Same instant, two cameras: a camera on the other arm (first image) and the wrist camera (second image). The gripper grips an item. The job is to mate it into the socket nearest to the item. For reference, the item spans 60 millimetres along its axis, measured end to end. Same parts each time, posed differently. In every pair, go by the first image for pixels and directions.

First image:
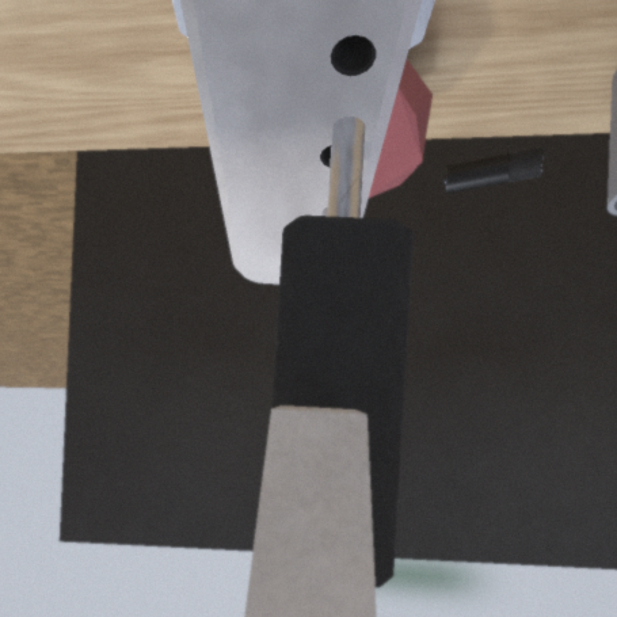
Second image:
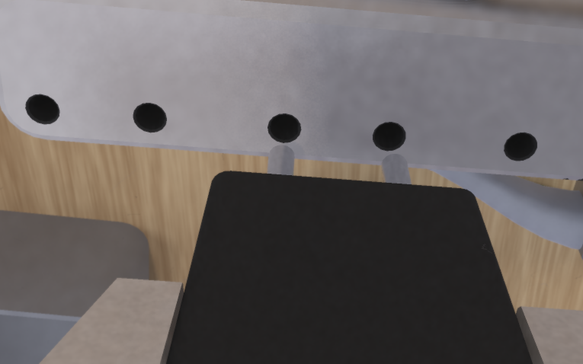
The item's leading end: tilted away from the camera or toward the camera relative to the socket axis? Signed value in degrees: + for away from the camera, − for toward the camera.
0

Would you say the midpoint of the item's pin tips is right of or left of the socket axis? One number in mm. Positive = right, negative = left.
0

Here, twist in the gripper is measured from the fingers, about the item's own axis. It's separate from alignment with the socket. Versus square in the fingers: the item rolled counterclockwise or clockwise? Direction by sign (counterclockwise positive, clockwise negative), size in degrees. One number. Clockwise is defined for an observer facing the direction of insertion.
0

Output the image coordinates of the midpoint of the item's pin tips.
(340, 173)

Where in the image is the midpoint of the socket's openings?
(344, 112)

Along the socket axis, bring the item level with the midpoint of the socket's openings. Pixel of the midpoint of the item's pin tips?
(344, 112)

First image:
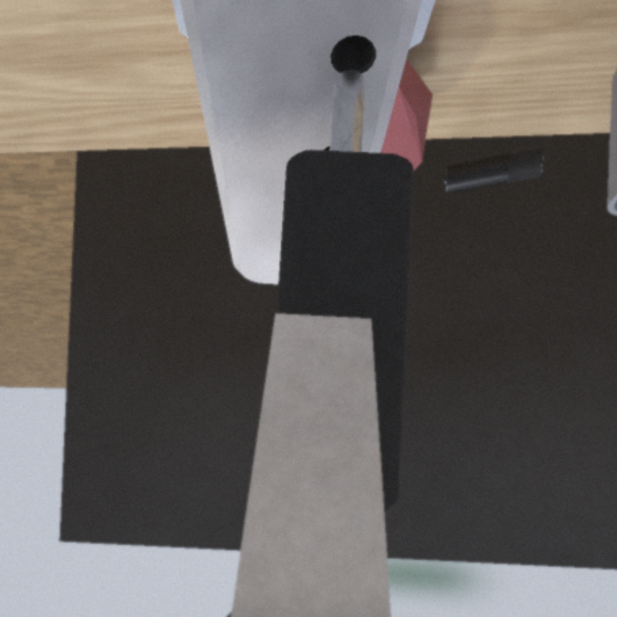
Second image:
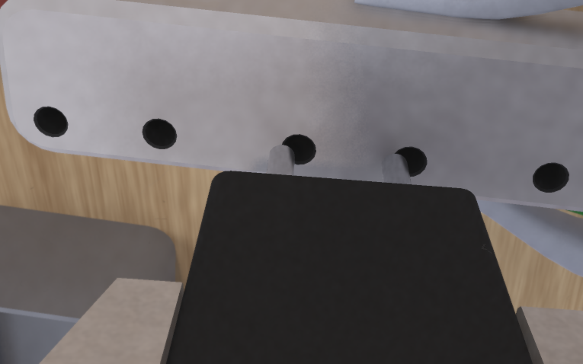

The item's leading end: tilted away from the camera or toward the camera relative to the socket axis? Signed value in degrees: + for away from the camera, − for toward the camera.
4

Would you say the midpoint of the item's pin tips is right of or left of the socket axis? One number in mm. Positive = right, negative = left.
0

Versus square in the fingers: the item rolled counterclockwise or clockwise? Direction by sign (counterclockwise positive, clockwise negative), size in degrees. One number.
0

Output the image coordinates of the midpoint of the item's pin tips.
(341, 136)

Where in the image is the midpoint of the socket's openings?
(344, 112)

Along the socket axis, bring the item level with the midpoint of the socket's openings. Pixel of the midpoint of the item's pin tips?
(342, 126)

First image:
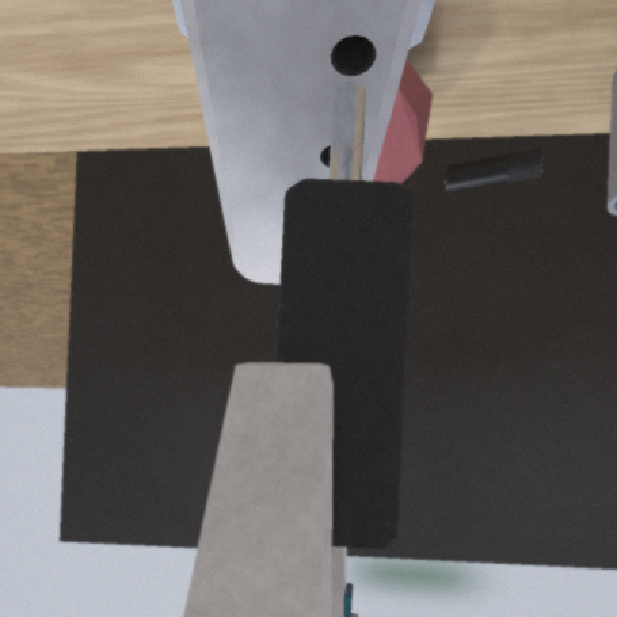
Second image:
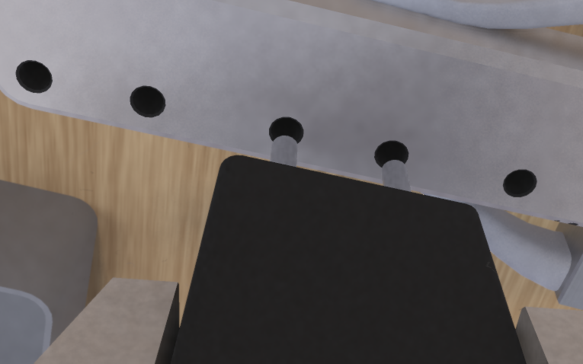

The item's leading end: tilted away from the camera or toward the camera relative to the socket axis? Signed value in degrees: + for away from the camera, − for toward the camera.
0

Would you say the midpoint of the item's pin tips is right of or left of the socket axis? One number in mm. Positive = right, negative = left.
0

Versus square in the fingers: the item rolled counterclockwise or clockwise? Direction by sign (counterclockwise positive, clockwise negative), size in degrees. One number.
-9

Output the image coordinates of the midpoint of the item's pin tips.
(341, 144)

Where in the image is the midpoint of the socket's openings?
(344, 112)

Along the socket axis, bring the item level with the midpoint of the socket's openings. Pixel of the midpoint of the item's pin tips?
(343, 113)

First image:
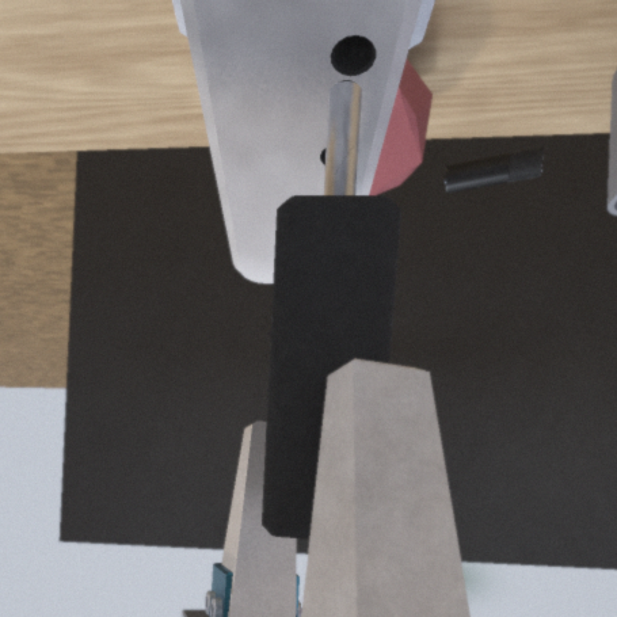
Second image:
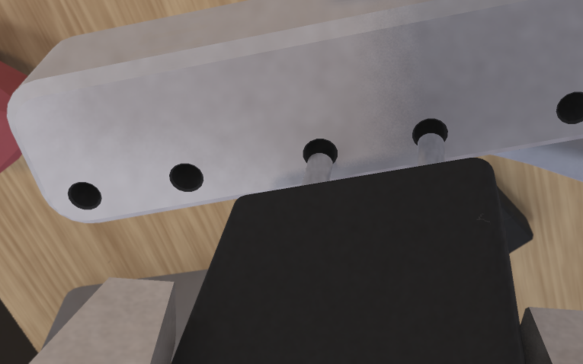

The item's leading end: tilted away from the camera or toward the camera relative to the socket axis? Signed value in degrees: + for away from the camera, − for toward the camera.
-8

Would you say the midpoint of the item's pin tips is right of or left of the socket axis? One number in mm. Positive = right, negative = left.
0

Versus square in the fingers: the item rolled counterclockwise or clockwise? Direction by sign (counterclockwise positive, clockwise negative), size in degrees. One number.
21

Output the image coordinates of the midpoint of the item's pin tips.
(343, 132)

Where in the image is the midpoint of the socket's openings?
(344, 112)

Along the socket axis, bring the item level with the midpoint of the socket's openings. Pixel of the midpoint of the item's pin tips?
(344, 114)

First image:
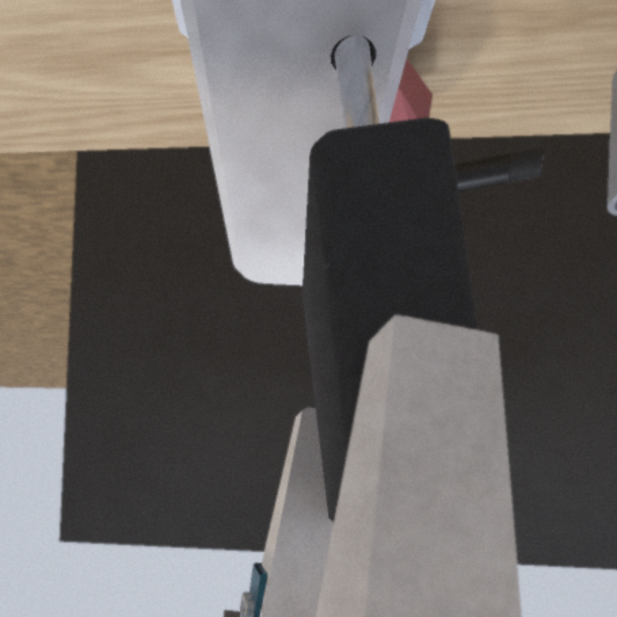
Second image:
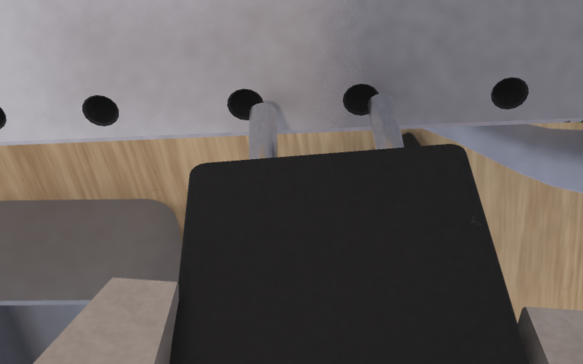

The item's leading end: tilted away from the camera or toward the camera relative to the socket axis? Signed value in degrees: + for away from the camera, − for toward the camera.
2

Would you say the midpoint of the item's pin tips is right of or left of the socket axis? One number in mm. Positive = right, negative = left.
0

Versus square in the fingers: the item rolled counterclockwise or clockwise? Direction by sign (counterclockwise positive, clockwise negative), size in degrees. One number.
8

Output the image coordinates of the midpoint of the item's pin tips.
(343, 111)

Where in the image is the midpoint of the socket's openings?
(344, 112)

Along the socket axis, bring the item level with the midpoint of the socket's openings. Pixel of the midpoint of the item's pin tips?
(344, 96)

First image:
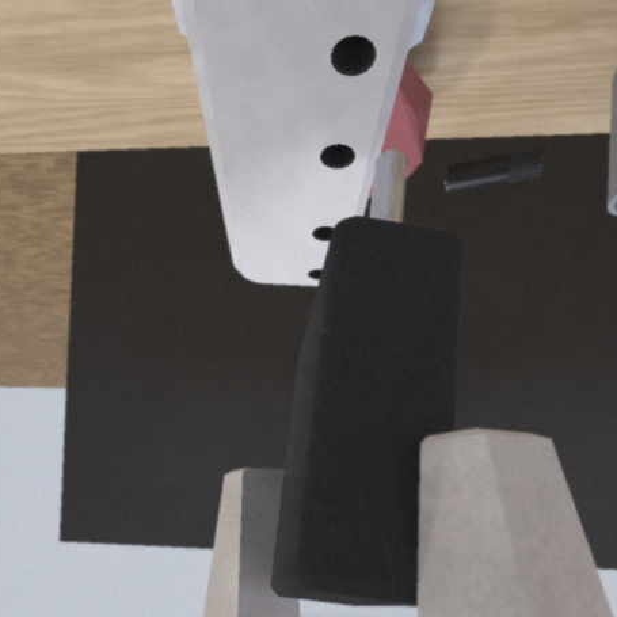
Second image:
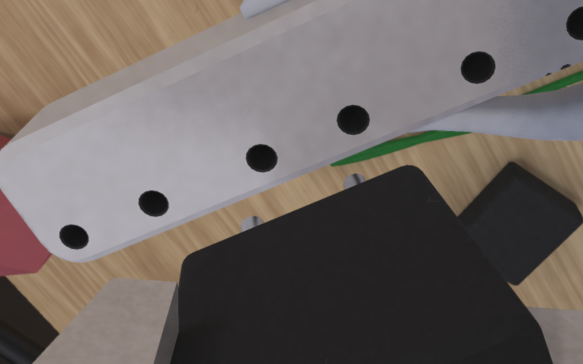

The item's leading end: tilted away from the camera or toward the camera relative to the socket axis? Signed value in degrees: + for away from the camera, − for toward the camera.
12

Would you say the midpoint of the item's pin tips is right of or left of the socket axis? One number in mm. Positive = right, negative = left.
5

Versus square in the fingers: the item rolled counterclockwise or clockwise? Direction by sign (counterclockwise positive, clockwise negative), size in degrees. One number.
26

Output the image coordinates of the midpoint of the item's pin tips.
(372, 213)

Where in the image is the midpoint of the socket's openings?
(344, 112)

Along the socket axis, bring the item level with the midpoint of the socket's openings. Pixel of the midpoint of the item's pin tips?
(377, 126)
